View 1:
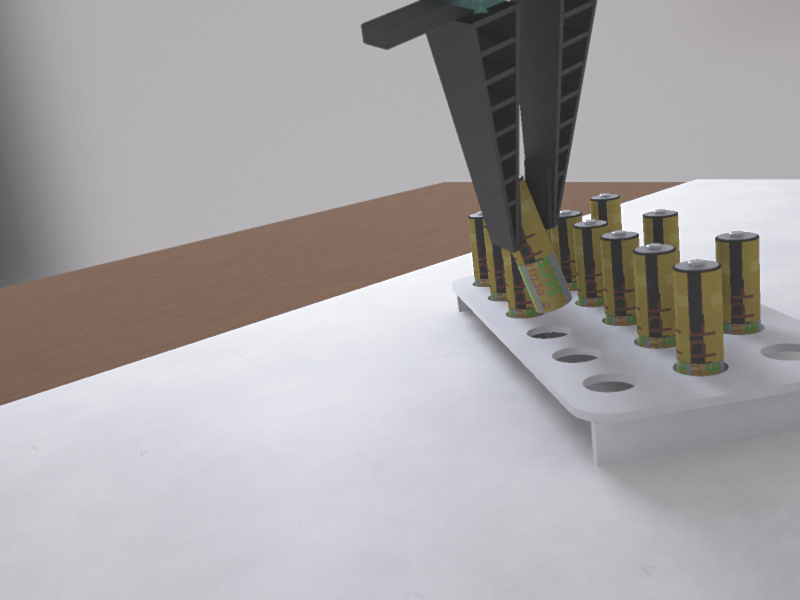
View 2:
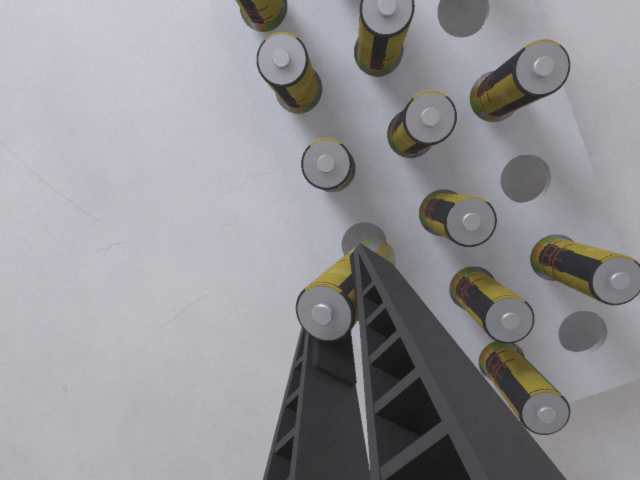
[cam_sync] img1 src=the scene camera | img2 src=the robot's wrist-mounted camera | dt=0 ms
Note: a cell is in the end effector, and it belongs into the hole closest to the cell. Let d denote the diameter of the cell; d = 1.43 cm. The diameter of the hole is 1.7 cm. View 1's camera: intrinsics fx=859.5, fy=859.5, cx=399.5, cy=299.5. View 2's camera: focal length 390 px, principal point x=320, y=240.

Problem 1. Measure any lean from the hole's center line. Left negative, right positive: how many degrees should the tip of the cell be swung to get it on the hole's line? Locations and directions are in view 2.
-16°

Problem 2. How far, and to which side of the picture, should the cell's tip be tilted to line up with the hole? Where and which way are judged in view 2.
16° to the left

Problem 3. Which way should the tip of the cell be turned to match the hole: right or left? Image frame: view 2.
Left

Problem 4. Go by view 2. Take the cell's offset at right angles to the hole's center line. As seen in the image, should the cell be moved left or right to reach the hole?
Left

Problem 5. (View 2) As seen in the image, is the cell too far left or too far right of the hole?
Too far right

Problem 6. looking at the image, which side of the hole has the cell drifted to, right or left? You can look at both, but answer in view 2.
right

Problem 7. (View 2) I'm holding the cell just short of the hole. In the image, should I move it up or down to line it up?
up

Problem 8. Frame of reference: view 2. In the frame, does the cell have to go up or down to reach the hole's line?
It has to go up in the frame.

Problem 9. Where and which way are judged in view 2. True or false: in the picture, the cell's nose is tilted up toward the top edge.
True

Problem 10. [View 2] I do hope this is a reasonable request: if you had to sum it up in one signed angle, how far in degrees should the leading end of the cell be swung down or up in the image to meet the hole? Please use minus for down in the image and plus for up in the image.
-4°
